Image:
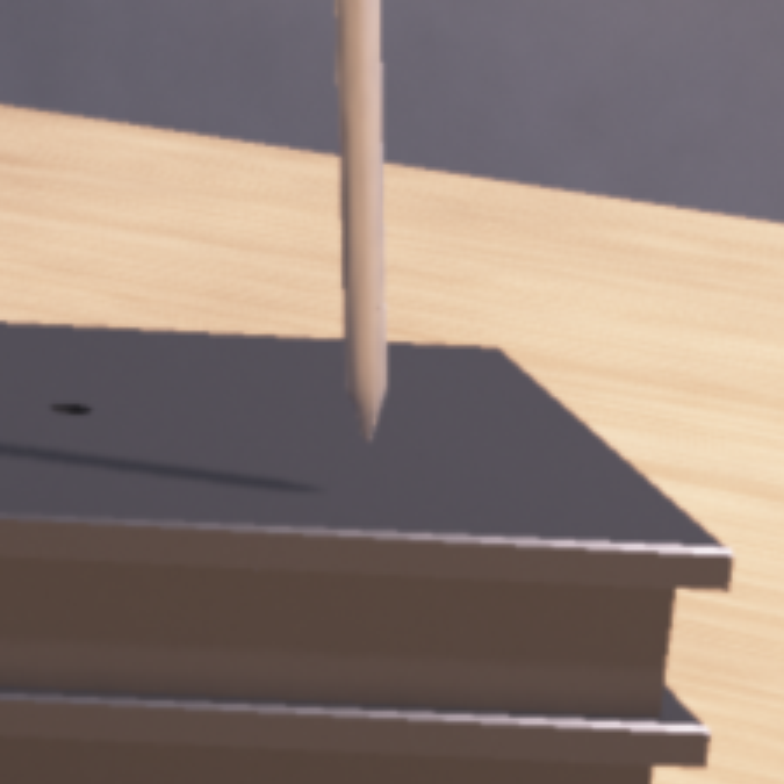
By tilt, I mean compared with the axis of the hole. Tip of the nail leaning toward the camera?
No

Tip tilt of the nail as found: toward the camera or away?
As found, the tip is tilted 5° away from the camera.

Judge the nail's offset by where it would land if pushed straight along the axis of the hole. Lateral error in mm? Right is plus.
24.9 mm

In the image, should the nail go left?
Yes

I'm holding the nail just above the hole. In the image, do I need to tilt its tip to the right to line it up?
No

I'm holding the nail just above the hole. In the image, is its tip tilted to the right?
Yes

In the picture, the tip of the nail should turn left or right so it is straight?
left

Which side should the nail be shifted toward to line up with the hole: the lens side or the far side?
the far side

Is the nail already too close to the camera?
Yes

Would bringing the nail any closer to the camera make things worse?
Yes
